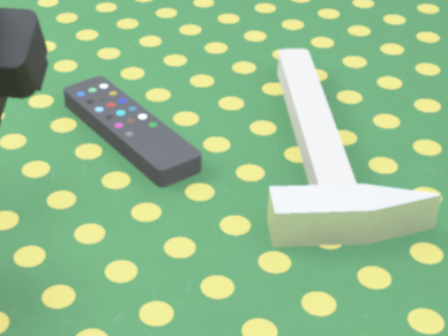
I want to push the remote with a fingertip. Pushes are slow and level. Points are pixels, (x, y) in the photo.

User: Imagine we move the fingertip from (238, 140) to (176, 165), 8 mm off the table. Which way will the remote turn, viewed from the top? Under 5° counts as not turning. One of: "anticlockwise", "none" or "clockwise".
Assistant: clockwise
